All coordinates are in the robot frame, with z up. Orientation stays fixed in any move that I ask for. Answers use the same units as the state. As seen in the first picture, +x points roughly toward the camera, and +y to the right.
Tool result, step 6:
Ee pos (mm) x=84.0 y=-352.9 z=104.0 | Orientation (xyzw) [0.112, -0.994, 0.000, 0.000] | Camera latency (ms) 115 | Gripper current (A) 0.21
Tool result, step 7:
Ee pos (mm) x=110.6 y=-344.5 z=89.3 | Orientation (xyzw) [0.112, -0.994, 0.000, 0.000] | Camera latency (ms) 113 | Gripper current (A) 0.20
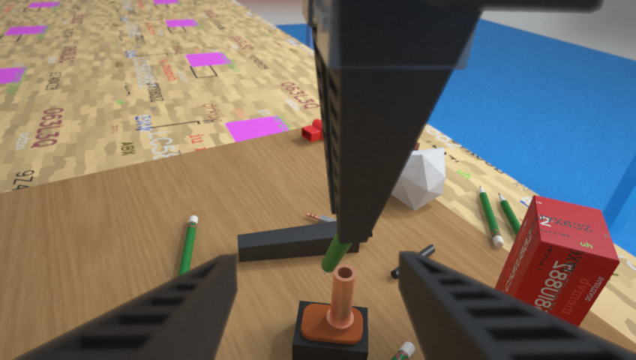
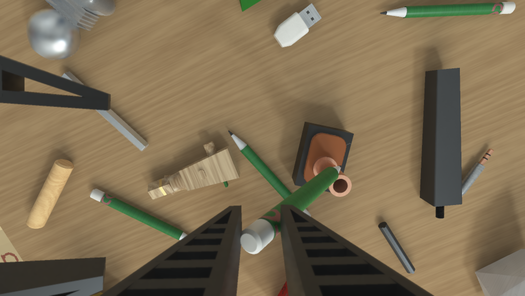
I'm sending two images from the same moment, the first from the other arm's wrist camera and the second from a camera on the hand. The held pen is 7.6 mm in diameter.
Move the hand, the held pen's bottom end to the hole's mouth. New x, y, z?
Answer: x=107.4 y=-333.2 z=87.7
